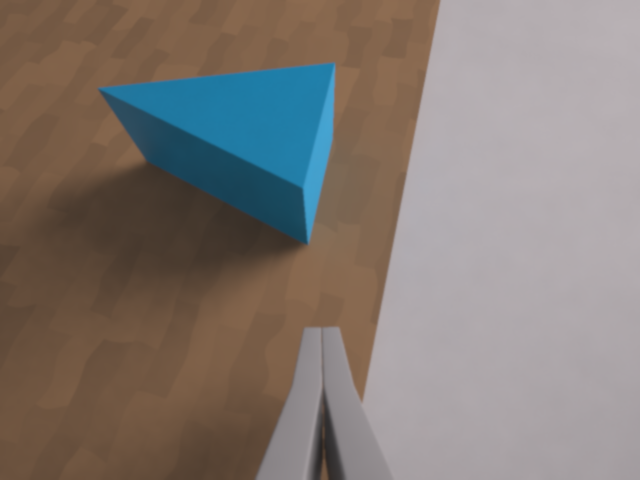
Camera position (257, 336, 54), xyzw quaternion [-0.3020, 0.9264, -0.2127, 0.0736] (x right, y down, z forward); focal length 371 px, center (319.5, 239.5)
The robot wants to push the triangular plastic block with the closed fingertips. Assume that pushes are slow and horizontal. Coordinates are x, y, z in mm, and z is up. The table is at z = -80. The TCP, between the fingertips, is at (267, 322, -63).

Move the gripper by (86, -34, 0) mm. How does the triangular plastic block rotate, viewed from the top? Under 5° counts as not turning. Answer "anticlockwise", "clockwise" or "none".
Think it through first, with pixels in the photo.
The push goes from (321, 359) to (197, 154).
In the photo, it goes mostly up.
The center of mass is at (253, 148). Projected to the push's height, it's at (254, 154).
The push's line passes left of the center of mass.
Pushing up, left of the center of mass, turns it clockwise.
Answer: clockwise

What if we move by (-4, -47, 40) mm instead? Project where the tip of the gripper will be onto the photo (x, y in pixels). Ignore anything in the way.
(445, 187)
